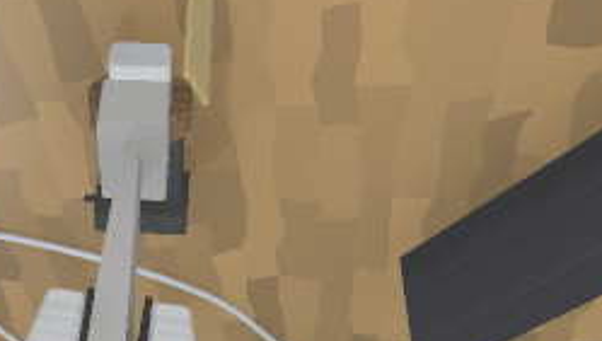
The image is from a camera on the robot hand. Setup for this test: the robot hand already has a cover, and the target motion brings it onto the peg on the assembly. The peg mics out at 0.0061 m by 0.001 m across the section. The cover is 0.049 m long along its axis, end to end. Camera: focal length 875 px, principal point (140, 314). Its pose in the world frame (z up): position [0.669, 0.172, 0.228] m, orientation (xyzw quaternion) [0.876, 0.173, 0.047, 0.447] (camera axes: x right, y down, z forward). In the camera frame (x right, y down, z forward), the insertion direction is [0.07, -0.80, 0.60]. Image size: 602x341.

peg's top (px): (195, 90)
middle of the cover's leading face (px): (137, 119)
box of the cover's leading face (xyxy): [102, 77, 170, 157]
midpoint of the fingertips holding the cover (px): (114, 337)
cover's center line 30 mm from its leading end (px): (119, 281)
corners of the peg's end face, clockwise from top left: (182, 76), (189, 73), (208, 105), (202, 107)
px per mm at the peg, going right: 7.2
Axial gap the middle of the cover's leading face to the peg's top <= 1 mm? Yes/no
yes
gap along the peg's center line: 0.4 mm
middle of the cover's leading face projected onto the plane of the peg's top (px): (137, 117)
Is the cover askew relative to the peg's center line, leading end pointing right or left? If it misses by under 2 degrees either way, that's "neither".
neither
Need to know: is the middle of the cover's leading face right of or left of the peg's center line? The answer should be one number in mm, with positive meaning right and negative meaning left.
-7.9
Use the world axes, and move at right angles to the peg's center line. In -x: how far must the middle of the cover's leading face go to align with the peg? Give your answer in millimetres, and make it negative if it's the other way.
-5.8
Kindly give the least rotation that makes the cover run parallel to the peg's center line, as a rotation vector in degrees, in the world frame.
[0, 0, 0]
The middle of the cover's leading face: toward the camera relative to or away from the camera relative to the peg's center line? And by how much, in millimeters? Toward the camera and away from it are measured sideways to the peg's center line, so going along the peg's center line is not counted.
away, 5.6 mm
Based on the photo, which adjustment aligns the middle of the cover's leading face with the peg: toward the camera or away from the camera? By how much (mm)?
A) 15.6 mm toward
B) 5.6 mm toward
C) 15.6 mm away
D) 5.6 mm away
B
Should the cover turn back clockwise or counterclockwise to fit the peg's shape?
counterclockwise
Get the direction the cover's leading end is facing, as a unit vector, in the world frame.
[0.00, 0.00, -1.00]
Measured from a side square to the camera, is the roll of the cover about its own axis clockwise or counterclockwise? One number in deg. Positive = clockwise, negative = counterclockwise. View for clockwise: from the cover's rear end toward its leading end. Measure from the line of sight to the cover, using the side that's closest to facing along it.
-6
